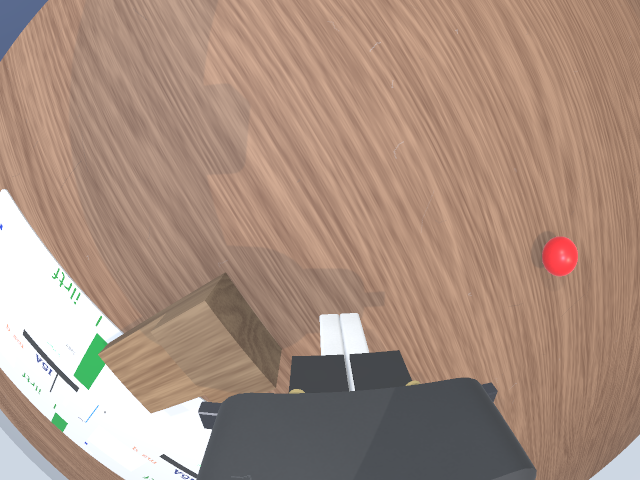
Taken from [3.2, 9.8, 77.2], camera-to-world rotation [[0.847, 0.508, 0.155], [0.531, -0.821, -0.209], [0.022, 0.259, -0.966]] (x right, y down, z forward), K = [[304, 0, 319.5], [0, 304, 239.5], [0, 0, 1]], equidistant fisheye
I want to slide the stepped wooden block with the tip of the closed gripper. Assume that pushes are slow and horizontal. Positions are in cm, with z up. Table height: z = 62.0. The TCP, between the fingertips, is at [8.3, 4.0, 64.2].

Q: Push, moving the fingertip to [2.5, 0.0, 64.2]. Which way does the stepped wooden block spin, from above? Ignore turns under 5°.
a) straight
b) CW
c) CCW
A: c

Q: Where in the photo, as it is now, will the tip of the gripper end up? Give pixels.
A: [201, 323]

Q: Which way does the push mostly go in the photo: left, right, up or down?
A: left

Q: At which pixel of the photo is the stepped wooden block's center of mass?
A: [189, 354]

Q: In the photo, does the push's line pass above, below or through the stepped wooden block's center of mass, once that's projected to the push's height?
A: Above it
